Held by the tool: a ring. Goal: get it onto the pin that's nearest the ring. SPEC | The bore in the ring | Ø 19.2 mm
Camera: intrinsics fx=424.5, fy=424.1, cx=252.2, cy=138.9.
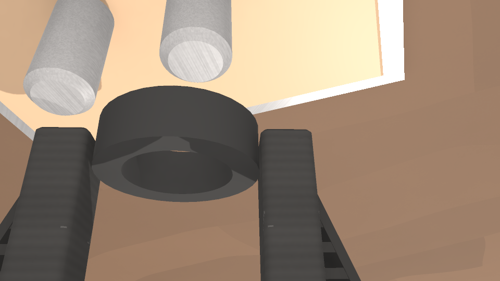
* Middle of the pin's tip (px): x=195, y=62
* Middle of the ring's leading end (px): x=180, y=129
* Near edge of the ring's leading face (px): x=183, y=84
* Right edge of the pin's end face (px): x=222, y=65
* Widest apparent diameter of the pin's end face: 55 px
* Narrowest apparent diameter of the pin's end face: 41 px
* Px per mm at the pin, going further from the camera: 3.5
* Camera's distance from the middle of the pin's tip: 9.5 cm
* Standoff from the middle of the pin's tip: 2.03 cm
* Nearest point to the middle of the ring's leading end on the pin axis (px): x=191, y=135
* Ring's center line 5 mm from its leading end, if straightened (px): x=179, y=150
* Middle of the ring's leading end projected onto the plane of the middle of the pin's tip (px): x=186, y=56
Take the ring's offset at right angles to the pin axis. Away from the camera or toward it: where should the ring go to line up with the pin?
Away from it
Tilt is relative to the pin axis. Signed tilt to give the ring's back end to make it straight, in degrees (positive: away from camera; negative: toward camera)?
-10°
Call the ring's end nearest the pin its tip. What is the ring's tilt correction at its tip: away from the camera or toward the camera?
The tip needs 10° away from the camera.
